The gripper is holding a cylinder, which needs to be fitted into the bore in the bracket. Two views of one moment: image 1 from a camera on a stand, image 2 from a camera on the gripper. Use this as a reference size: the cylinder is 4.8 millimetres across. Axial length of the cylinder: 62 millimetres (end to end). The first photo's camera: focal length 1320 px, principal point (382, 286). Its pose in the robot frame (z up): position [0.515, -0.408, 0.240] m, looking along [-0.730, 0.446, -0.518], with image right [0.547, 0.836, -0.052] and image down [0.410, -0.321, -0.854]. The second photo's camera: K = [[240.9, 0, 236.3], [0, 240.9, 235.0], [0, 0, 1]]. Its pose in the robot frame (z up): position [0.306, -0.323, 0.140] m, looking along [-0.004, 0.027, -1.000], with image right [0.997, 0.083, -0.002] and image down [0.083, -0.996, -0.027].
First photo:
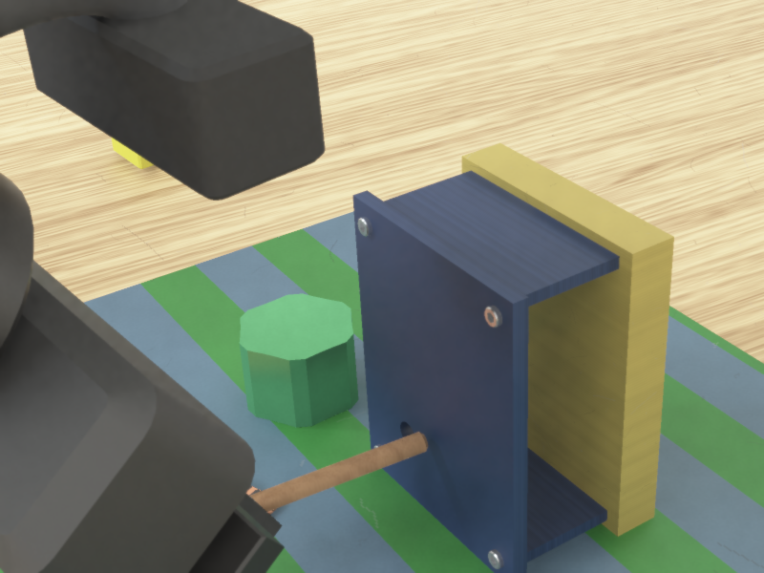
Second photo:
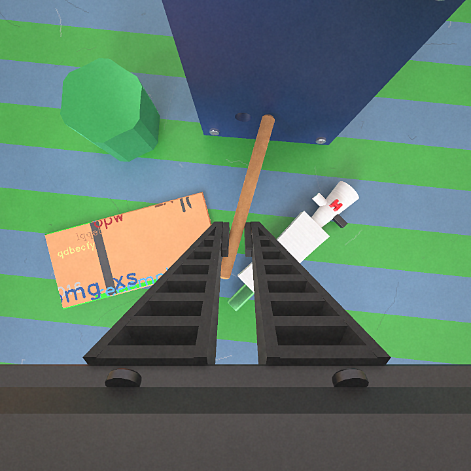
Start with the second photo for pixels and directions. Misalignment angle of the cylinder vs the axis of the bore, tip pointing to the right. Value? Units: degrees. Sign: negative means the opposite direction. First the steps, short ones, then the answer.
Tip at (269, 116)
50 mm back along its center line: (232, 247)
If it were straight, that would be at (258, 252)
The difference has a component of 26.4 px to the left
At about 2.7 px/mm, that's 26.4 / 2.7 = 9.8 mm
Its back end leans asin(9.8 / 50) = 11° that way, so its tip points to the right
So: +11
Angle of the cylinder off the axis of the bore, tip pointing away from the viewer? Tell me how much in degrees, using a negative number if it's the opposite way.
-5
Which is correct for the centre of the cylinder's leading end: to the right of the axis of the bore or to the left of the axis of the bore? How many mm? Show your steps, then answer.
Tip at (269, 116), bore at (243, 117)
Gap along the axis ≈ 1.5 mm
Pushed straight in, it lands at (269, 112)
Its miss has a component of 25.7 px to the right
Scale that way ≈ 2.66 px/mm
Offset = 25.7 / 2.66 = 9.7 mm
So: right, 9.7 mm
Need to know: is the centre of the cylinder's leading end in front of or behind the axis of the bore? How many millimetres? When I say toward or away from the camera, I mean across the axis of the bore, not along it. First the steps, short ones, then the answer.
The second photo: tip at (269, 116), bore at (243, 117)
The first photo: tip at (425, 440), bore at (408, 434)
Let g be the gap along the axis, d the offset away from the second photo's camera, and s the offset to the right in the second photo
s ≈ 9.7 mm
In the second photo it looks -1.0 mm out along the axis: 0.89 g + 0.46 d - 0.02 s = -1.0
In the first photo it looks 2.9 mm across the axis (down is positive): 0.76 d + 0.65 s = 2.9
Solving: g = 1.4 mm, d = -4.5 mm
So: in front, 4.5 mm
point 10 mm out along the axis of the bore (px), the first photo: (372, 450)
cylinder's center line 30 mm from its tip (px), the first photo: (303, 486)
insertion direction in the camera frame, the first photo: [0.84, -0.32, 0.45]
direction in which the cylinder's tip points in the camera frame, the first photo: [0.92, -0.32, 0.25]
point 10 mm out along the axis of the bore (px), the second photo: (241, 142)
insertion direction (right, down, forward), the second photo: [0.08, -1.00, 0.03]
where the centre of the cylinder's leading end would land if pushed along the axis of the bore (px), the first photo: (430, 438)
